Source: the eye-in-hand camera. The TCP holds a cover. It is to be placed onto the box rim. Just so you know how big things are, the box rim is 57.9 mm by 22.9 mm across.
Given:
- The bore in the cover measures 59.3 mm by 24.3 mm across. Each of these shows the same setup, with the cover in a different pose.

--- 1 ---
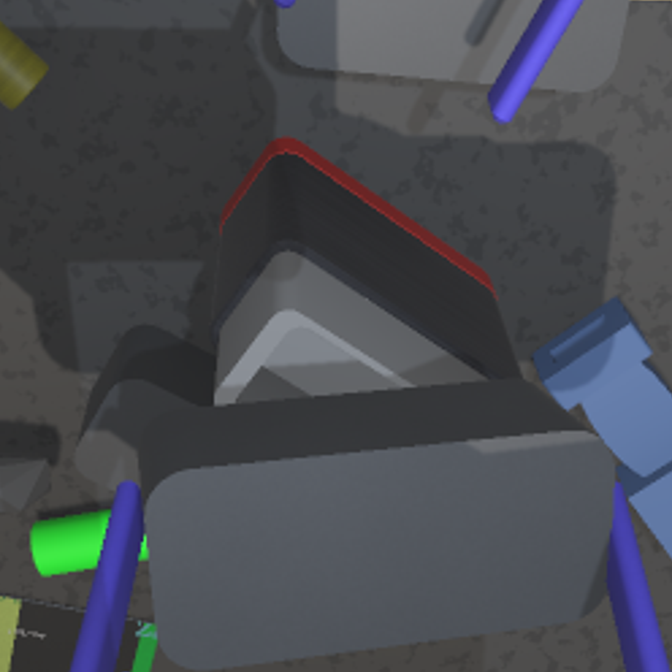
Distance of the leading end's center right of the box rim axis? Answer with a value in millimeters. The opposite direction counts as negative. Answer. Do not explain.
-6
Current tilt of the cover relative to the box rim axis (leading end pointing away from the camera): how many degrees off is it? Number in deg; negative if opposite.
12
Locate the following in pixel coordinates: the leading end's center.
(351, 482)
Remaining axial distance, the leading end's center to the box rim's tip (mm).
20 mm

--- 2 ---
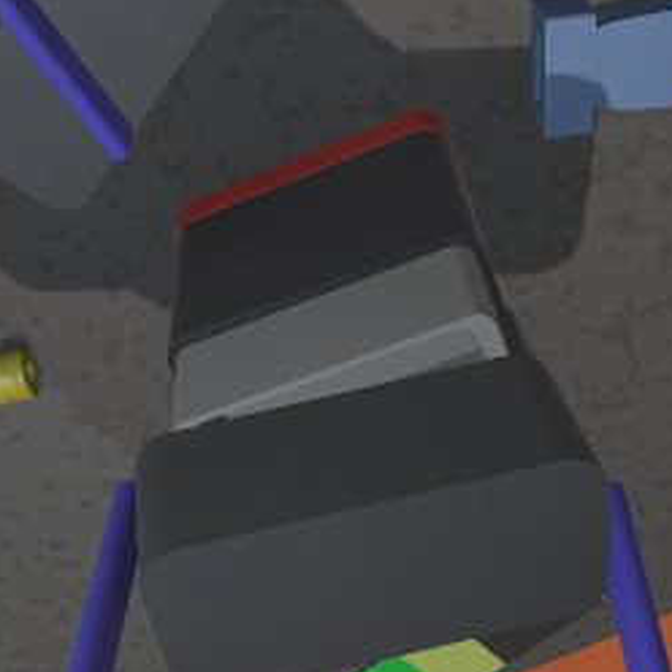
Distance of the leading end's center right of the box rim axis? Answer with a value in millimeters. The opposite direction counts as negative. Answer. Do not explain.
0
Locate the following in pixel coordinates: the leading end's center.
(353, 469)
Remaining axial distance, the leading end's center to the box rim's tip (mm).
19 mm

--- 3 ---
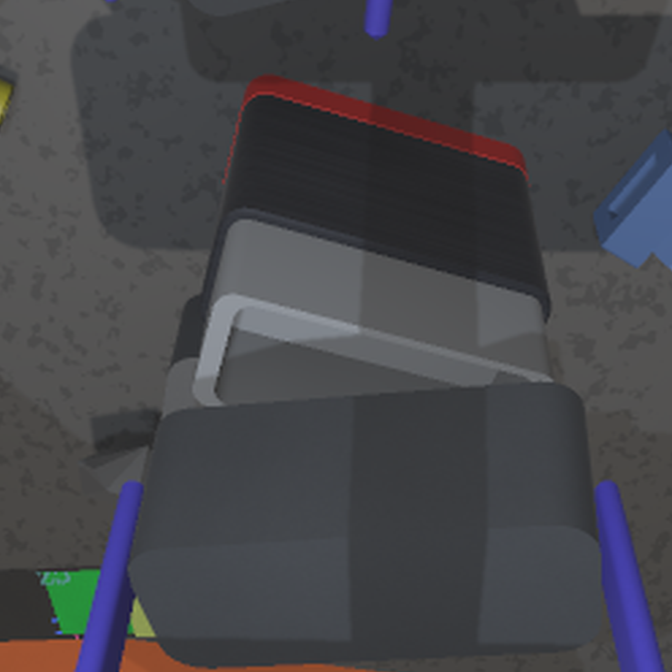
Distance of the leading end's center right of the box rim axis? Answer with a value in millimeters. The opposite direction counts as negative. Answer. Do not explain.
0
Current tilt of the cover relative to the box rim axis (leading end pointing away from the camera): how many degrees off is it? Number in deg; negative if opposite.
-8
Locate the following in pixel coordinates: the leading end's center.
(374, 461)
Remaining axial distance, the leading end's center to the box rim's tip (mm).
19 mm

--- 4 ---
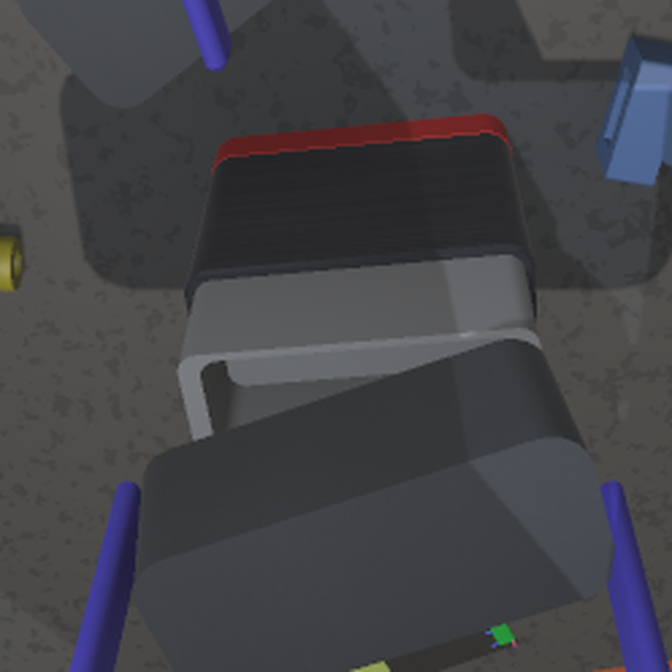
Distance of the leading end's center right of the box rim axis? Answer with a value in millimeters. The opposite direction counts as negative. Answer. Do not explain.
0
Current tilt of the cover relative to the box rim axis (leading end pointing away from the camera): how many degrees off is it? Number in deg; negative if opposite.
3
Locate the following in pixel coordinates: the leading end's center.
(359, 470)
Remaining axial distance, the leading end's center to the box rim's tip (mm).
15 mm

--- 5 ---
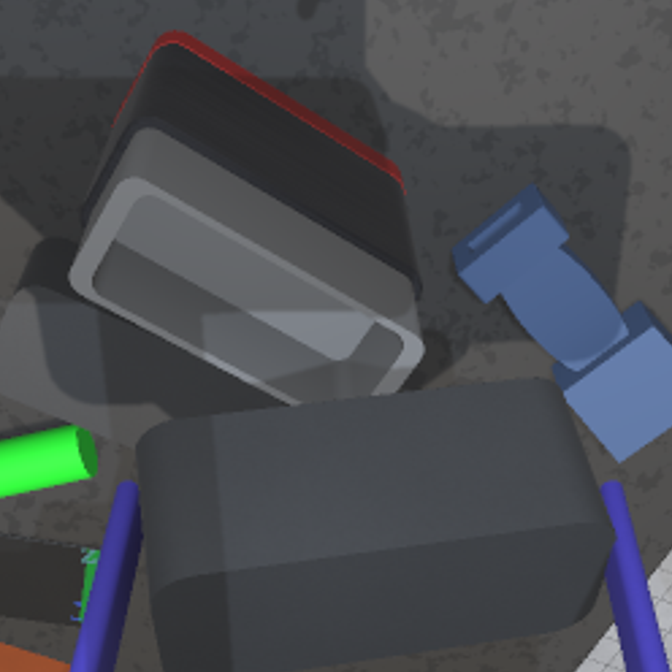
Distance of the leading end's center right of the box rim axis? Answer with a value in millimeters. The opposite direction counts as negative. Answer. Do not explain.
16
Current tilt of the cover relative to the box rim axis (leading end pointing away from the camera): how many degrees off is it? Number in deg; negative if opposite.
-19
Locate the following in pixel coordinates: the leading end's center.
(352, 459)
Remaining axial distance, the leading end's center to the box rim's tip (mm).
29 mm

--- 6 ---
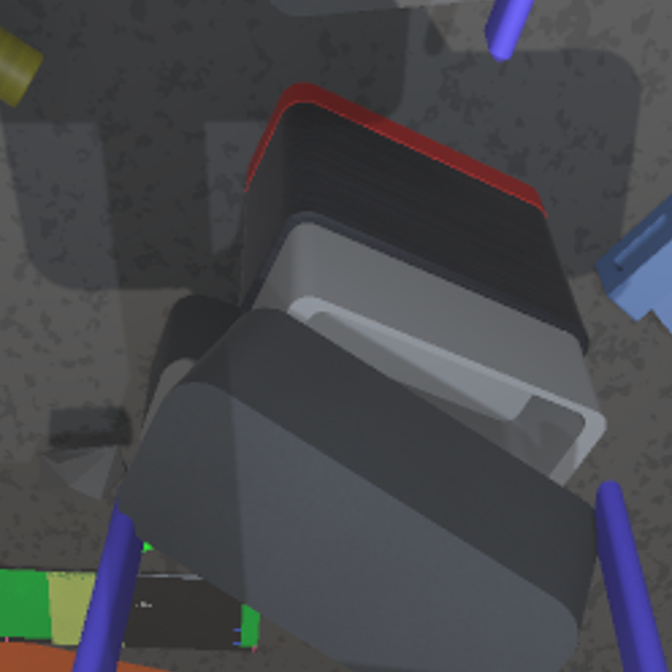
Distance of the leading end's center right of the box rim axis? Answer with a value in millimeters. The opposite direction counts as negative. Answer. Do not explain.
-7
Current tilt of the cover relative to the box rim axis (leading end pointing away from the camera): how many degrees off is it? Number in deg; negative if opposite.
11
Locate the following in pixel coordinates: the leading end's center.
(391, 475)
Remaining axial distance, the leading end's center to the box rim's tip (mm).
15 mm

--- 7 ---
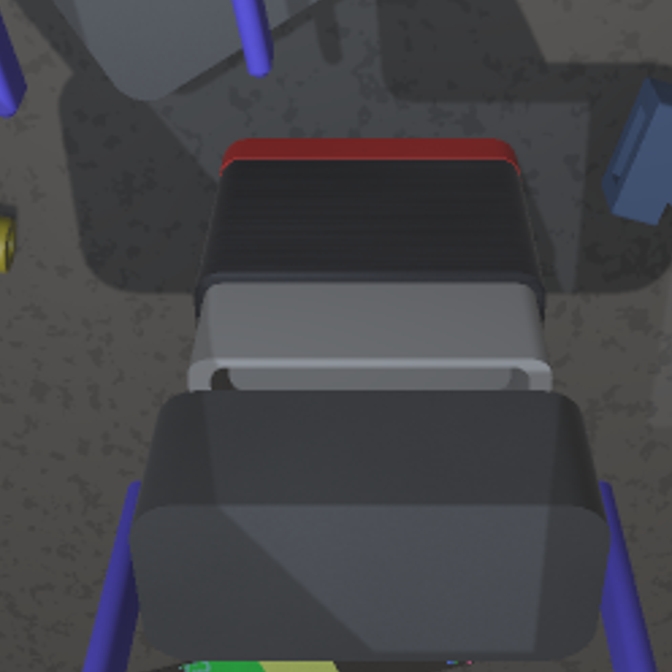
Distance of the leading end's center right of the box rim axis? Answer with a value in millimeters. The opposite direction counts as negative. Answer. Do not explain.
0
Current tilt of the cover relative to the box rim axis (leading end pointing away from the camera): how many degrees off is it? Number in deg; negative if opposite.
0
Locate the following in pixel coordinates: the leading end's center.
(370, 468)
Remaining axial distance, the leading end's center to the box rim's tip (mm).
13 mm

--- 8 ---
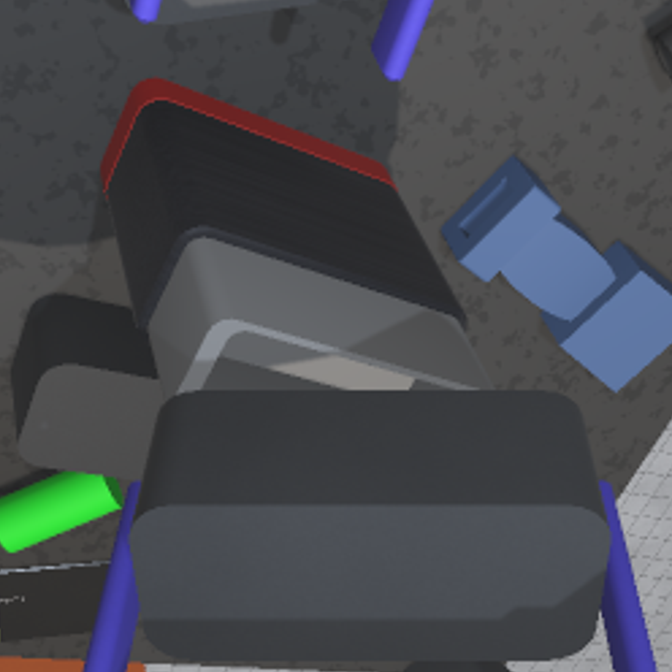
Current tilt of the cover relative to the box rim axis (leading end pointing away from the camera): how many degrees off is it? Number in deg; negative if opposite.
10
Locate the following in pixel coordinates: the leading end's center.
(370, 468)
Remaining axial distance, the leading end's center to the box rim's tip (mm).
23 mm
